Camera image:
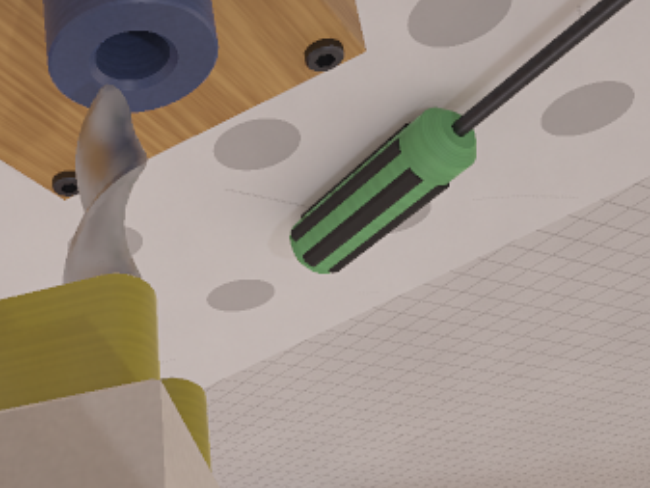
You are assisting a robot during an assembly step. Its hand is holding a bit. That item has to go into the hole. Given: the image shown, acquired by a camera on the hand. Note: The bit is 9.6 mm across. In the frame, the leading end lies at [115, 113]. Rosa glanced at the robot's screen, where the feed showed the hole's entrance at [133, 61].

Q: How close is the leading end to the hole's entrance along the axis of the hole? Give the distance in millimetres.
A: 7.8 mm

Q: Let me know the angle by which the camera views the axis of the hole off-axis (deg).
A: 51°

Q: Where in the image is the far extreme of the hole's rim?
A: [135, 85]

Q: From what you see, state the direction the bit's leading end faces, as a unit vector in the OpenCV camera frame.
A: [0.05, -0.75, 0.66]

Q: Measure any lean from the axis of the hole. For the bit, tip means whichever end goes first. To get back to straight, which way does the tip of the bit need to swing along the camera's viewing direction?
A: Toward the camera

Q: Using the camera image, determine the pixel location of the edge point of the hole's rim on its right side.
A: [170, 57]

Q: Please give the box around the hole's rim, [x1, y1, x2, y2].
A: [95, 35, 170, 86]

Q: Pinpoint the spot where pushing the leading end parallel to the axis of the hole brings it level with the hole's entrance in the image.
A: [110, 68]

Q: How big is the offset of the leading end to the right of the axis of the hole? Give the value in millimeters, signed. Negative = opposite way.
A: -3.3

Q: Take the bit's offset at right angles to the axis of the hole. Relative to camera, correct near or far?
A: Near

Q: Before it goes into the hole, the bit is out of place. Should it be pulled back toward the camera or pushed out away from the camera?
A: Pulled back

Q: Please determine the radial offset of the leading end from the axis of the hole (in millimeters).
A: 3.4 mm
